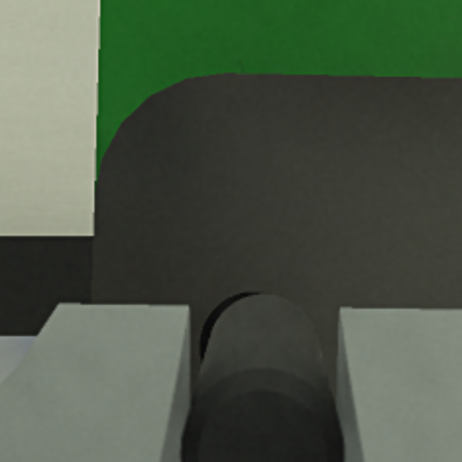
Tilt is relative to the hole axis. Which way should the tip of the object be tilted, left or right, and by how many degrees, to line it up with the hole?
Left, 4.7 degrees
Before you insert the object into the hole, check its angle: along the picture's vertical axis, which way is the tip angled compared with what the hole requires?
Up
